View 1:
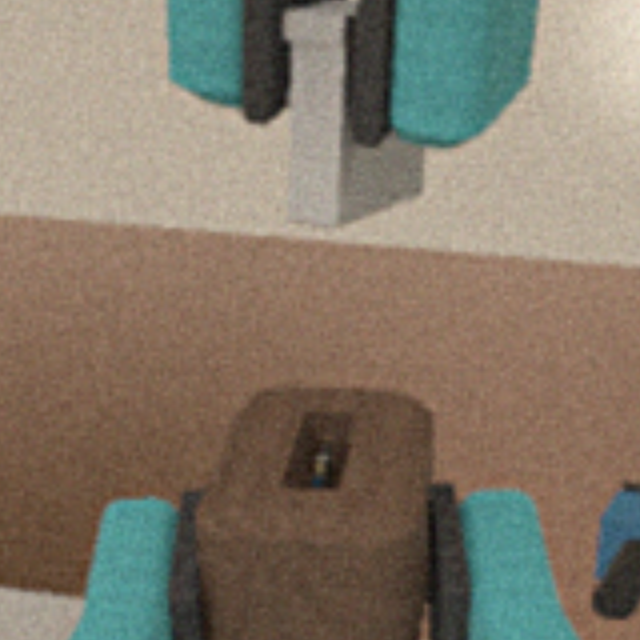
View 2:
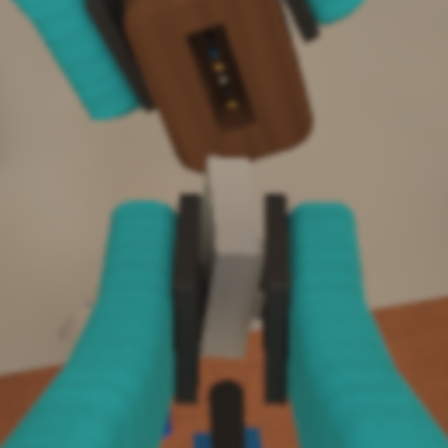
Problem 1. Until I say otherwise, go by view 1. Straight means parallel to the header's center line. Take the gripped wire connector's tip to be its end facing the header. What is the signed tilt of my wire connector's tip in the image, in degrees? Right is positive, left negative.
-3.1°

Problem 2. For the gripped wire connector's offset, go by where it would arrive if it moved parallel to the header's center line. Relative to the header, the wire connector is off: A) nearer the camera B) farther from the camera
B

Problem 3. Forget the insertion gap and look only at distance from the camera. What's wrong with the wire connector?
Too far from the camera.

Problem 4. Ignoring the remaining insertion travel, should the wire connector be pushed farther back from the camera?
No.

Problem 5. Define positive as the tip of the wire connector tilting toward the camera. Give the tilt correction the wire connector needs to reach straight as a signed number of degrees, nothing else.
-4.7

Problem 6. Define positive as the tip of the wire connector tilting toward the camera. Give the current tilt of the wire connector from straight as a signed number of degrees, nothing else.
4.7

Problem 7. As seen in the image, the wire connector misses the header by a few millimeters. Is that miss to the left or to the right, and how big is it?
To the right, 3.4 mm
